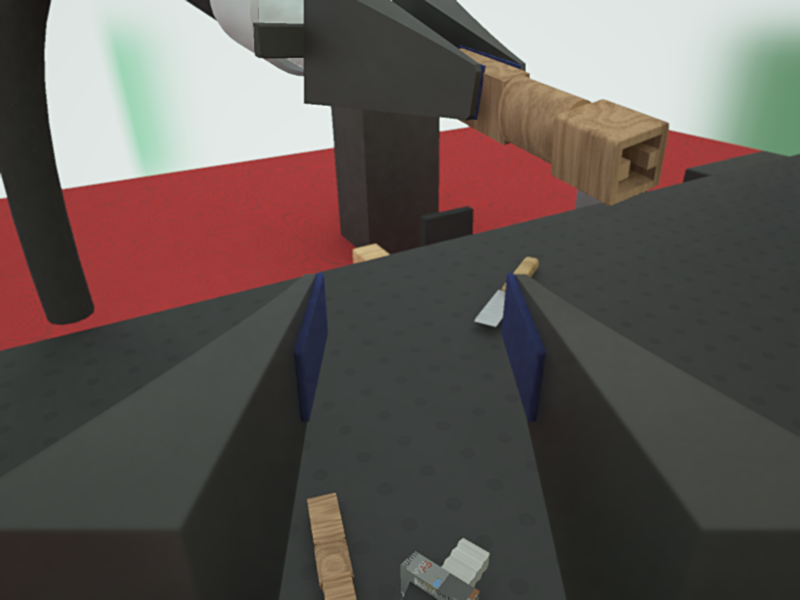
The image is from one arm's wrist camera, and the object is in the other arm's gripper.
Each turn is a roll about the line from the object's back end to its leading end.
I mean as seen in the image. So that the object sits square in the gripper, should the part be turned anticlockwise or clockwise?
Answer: Clockwise

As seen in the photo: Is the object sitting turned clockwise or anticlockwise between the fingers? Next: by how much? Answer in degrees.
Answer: 14° anticlockwise

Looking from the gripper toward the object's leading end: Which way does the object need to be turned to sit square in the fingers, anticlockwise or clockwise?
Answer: Anticlockwise
